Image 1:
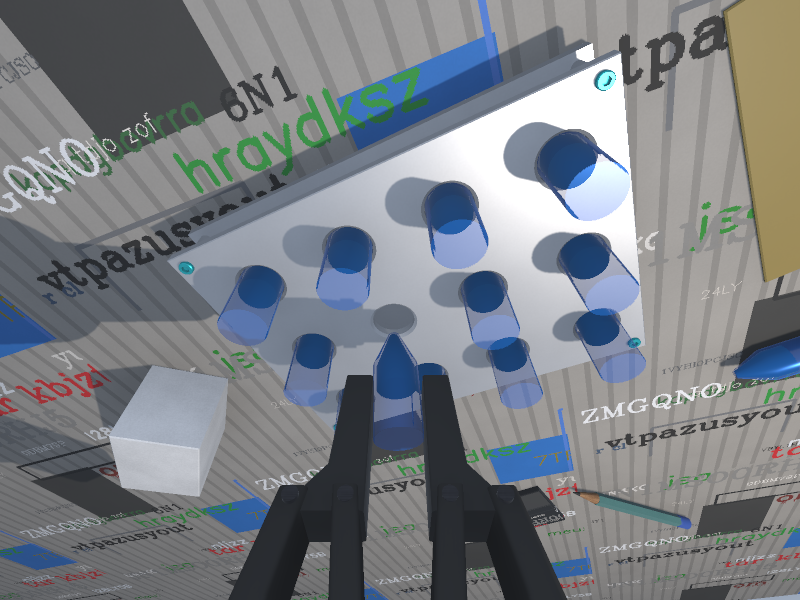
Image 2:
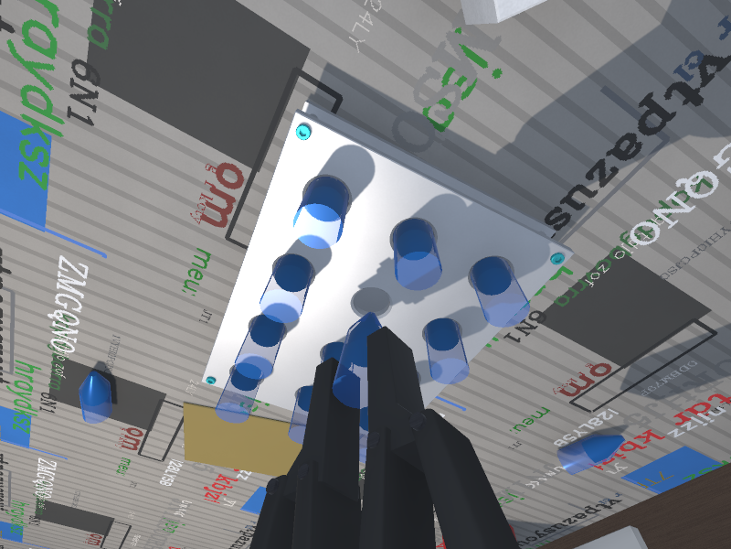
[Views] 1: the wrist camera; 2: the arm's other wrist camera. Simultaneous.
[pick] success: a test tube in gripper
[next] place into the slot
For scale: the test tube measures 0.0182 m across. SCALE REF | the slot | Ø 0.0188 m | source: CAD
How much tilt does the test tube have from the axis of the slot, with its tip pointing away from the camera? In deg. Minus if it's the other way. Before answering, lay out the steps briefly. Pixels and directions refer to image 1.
If it were straight, the test tube would be seen about 44° from end-on
It's seen about 50° from end-on
Its rear end leans 50 - 44 = 6° farther from the camera, so its tip points closer to the camera
Final answer: -6

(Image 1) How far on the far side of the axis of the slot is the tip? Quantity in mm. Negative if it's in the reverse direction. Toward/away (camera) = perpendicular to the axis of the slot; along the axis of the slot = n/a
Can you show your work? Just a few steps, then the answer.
Image 1: tip at (393, 335), slot at (393, 321)
Image 2: tip at (371, 315), slot at (371, 304)
Let g be the gap along the axis, d the offset away from image 1's camera, and s the offset to the right in image 1
s ≈ -0.1 mm
In image 1 it looks 6.0 mm out along the axis: 0.67 g + 0.74 d = 6.0
In image 2 it looks 5.5 mm out along the axis: 0.63 g - 0.59 d + 0.51 s = 5.5
Solving: g = 8.9 mm, d = 0.1 mm
Final answer: 0.1
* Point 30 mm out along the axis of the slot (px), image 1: (394, 372)
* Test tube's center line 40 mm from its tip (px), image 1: (398, 420)
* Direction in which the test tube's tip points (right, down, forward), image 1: [-0.05, -0.70, 0.71]
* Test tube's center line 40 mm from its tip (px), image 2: (359, 377)
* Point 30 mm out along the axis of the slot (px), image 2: (369, 347)
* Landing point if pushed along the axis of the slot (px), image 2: (371, 304)
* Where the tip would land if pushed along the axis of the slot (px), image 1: (393, 321)
